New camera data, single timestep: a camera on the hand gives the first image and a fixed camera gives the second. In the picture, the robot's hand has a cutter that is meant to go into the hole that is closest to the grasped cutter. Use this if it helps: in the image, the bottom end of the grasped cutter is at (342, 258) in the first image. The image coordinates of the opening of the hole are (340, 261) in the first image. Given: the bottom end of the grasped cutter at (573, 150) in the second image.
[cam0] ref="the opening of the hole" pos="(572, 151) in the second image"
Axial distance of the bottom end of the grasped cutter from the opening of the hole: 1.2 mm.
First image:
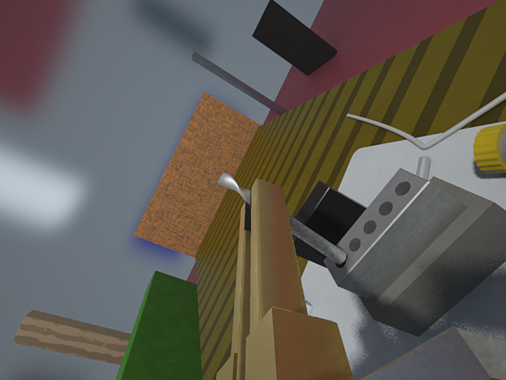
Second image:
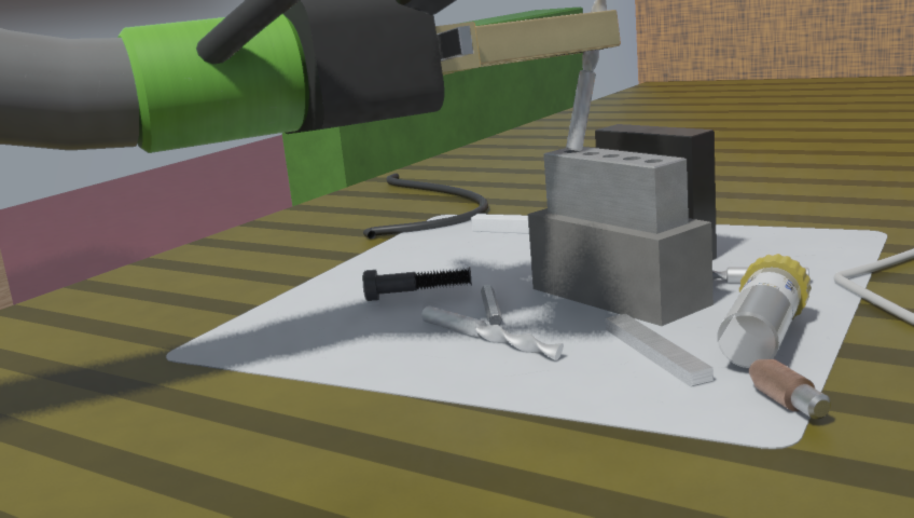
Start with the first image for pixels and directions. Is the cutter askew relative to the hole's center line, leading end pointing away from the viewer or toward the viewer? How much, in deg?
14 degrees toward

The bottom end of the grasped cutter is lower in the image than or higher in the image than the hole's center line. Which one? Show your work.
Leading end at (342, 258), hole at (340, 261)
Gap along the axis ≈ 1.2 mm
Pushed straight in, it lands at (343, 259)
Its miss has a component of 2.8 px toward the top of the picture
Scale that way ≈ 1.5 px/mm
Offset = 2.8 / 1.5 = 1.9 mm
Answer: Higher

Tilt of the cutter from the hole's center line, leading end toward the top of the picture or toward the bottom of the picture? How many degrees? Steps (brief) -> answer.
Leading end at (342, 258)
50 mm back along its center line: (280, 217)
If it were straight, that would be at (280, 230)
The difference has a component of 12.9 px toward the top of the picture
At about 1.58 px/mm, that's 12.9 / 1.58 = 8.2 mm
Its rear end leans asin(8.2 / 50) = 9° that way, so its leading end points toward the bottom of the picture
Answer: 9 degrees down

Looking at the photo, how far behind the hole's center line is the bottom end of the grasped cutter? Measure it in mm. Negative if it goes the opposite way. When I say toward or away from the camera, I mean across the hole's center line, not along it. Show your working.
The first image: leading end at (342, 258), hole at (340, 261)
The second image: leading end at (573, 150), hole at (572, 151)
Let g be the gap along the axis, d the offset away from the first image's camera, and s the offset downward in the first image
s ≈ -1.9 mm
In the first image it looks -0.6 mm out along the axis: 0.75 g + 0.66 d = -0.6
In the second image it looks 0.7 mm out along the axis: 0.98 g + 0.17 d + 0.07 s = 0.7
Solving: g = 1.3 mm, d = -2.3 mm
Answer: -2.3
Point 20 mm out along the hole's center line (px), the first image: (317, 250)
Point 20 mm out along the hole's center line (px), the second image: (570, 115)
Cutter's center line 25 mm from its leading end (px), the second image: (581, 105)
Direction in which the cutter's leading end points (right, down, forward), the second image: [-0.16, 0.98, 0.14]
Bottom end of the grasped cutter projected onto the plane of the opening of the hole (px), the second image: (573, 152)
